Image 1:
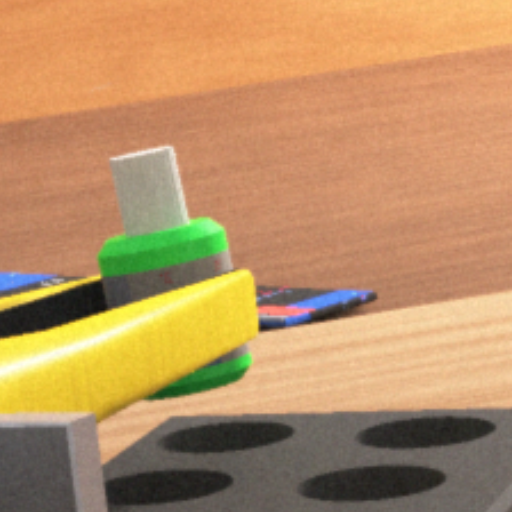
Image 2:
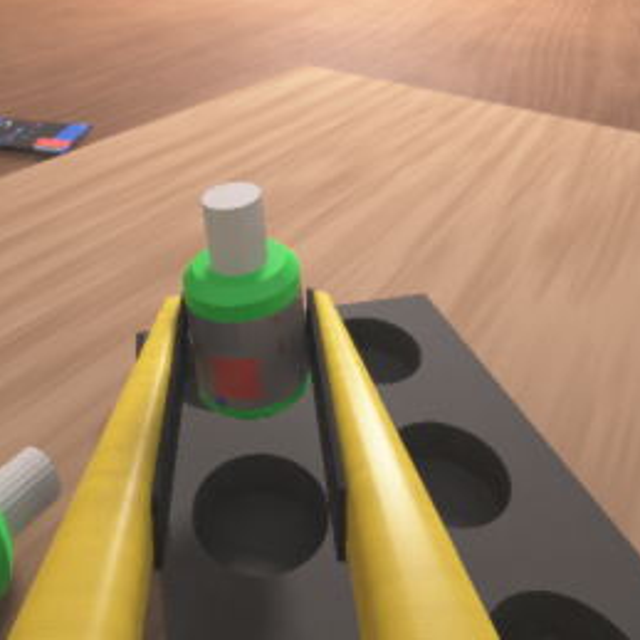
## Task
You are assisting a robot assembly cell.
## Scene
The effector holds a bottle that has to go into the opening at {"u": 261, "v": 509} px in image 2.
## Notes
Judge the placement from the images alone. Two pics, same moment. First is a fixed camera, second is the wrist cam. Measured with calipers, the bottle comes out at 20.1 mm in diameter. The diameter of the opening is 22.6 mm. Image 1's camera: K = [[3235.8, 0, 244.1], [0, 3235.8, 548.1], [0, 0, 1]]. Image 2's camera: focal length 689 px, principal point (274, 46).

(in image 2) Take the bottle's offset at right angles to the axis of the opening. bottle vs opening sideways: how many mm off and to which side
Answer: 1.6 mm, left

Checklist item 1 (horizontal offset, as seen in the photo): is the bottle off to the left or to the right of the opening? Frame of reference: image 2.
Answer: Left

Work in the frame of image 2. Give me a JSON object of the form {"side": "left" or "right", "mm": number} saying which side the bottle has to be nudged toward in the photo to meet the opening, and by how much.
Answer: {"side": "right", "mm": 1.6}

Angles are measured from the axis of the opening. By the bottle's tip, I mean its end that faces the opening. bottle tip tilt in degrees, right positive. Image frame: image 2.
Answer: 8

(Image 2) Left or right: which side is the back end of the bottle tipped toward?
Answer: Left

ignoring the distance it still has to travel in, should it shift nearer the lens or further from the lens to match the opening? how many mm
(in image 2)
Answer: nearer the lens, 13.4 mm

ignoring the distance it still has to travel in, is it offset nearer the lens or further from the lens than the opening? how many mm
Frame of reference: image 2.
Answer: further from the lens, 13.4 mm
